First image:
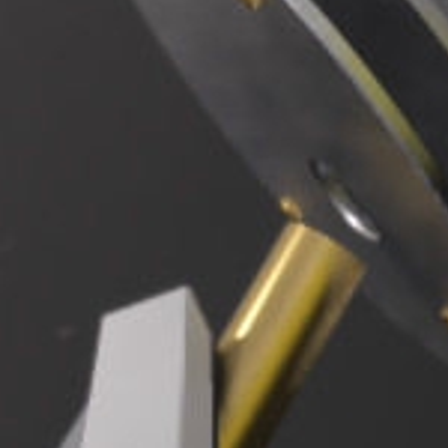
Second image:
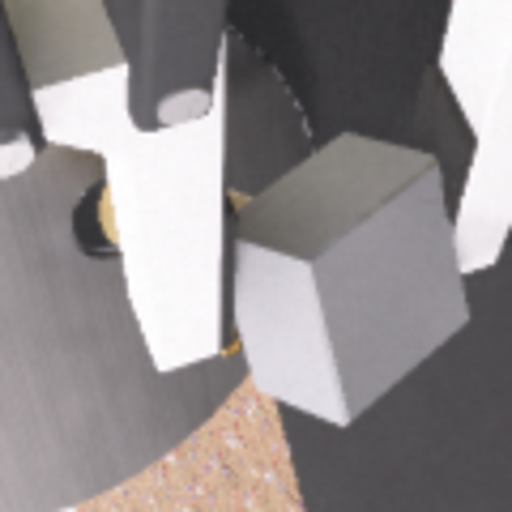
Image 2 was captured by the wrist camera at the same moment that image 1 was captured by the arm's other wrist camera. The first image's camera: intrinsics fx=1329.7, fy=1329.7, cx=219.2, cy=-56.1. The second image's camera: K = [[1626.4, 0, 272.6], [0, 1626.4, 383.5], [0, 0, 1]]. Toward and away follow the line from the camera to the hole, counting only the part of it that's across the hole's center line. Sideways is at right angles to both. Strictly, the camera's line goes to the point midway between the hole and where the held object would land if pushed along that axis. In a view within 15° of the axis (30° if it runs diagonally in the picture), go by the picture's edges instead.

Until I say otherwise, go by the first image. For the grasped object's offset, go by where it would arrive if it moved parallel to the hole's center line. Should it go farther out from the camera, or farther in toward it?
Farther out from the camera, 4.7 mm.
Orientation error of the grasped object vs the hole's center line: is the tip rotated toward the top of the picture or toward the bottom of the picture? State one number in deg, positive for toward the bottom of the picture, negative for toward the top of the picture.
-20
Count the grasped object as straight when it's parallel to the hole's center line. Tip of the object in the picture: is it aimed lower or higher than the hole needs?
higher
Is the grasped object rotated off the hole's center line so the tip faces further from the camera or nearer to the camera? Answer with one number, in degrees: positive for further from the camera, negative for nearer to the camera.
1
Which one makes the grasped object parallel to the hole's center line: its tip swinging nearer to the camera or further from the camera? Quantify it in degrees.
Nearer, 1°
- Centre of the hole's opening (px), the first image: (342, 198)
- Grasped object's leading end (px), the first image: (326, 246)
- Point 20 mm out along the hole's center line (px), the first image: (217, 301)
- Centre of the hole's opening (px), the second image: (116, 215)
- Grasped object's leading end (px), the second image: (133, 204)
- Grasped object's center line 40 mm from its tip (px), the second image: (370, 285)
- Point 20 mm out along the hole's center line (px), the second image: (188, 300)
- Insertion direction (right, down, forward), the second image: [-0.50, -0.58, 0.64]
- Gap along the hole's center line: 6.2 mm
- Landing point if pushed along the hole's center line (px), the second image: (111, 180)
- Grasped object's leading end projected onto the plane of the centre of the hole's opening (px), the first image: (365, 213)
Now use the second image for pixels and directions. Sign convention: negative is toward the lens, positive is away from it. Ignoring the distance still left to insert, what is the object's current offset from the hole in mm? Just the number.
-5.1
